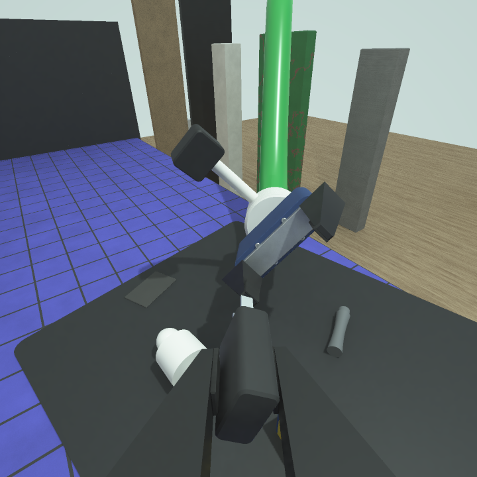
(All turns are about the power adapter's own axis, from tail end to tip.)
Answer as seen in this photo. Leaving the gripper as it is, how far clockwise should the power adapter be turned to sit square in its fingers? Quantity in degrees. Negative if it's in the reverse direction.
-21

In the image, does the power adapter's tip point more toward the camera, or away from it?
Away

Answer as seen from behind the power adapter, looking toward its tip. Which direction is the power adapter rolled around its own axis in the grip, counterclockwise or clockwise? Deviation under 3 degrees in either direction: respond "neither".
Clockwise

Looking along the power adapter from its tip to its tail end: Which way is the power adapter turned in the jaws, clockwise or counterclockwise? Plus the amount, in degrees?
21 degrees counterclockwise
